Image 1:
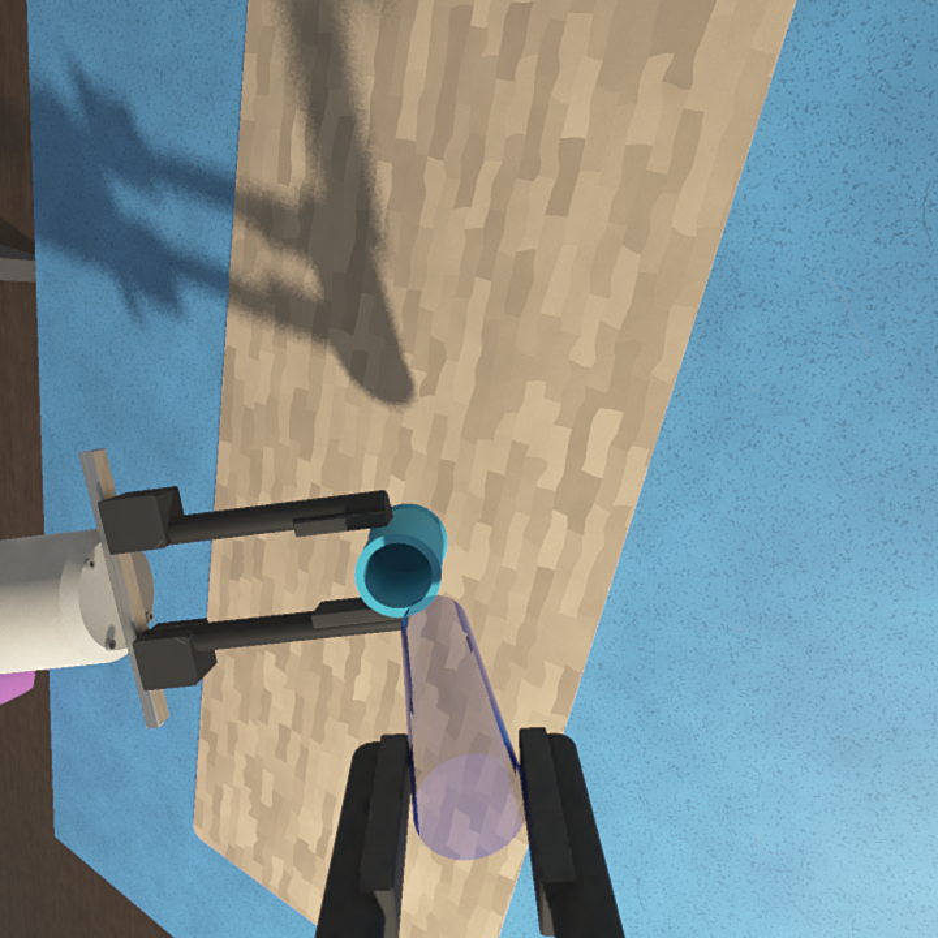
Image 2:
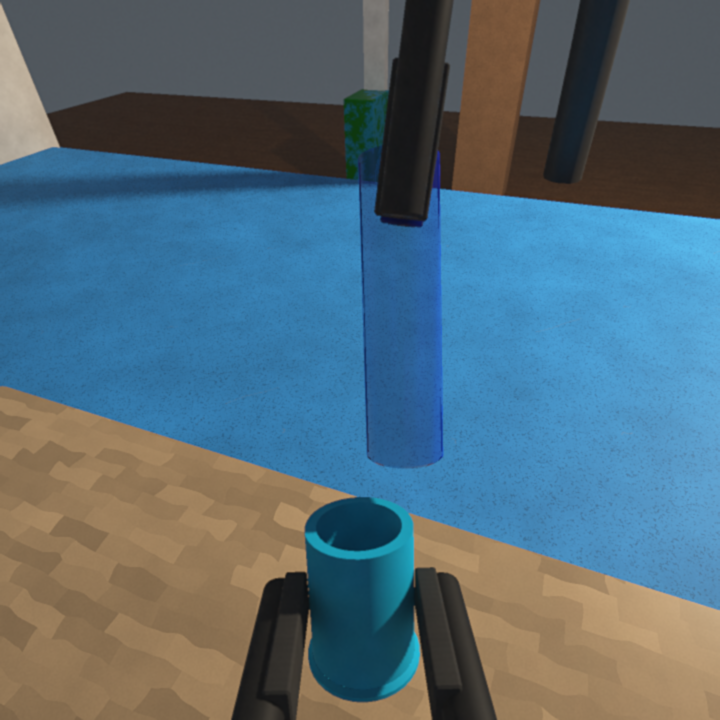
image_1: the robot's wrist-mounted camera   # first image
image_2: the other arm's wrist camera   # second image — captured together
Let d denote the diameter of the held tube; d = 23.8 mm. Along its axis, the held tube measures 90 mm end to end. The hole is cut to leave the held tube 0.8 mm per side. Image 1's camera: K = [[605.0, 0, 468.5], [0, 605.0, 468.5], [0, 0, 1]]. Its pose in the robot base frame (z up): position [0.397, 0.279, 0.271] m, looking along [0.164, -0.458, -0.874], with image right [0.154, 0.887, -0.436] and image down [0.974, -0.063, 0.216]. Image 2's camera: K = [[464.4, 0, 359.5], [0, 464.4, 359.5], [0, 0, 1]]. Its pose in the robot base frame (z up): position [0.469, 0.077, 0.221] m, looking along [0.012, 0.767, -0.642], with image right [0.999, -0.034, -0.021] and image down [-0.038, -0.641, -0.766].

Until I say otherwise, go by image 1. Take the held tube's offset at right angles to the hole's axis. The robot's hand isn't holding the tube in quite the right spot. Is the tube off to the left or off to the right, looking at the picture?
It's off to the right.

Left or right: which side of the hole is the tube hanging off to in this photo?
right

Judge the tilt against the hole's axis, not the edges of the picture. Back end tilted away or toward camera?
toward

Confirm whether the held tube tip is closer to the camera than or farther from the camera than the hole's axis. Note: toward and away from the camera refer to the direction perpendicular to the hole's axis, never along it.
Farther

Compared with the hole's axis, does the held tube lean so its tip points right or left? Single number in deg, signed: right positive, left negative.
-7

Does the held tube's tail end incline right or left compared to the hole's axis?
Right
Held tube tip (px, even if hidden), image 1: [434, 626]
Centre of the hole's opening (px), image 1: [398, 576]
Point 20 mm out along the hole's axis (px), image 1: [392, 596]
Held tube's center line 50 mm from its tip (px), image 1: [450, 702]
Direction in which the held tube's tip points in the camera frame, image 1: [-0.14, -0.15, 0.98]
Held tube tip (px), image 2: [404, 457]
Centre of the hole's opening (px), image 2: [358, 524]
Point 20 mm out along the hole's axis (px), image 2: [356, 461]
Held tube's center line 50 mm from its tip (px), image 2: [401, 296]
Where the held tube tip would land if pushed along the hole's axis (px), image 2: [405, 501]
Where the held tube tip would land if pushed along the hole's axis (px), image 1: [436, 609]

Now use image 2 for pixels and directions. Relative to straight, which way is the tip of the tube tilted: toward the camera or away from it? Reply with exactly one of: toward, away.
toward
